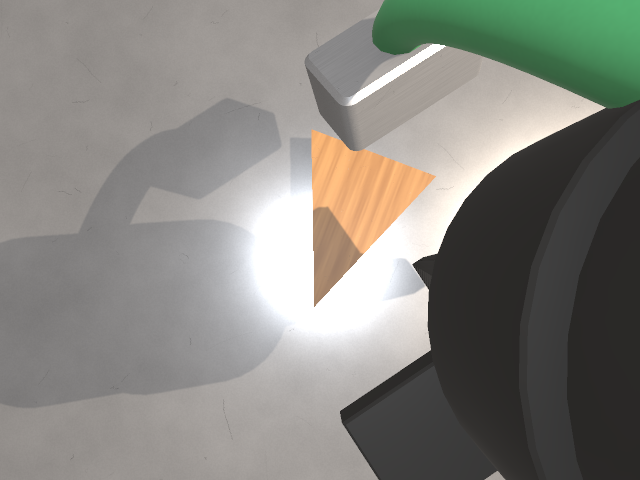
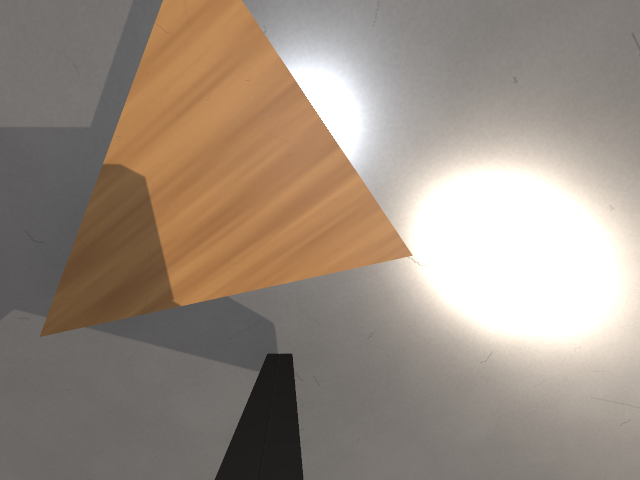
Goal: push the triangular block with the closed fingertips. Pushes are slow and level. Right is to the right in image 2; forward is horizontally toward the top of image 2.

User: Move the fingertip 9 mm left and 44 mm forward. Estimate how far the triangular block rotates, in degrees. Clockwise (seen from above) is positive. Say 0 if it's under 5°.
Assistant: 0

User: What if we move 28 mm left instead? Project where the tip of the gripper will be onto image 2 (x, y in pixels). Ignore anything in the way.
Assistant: (180, 373)
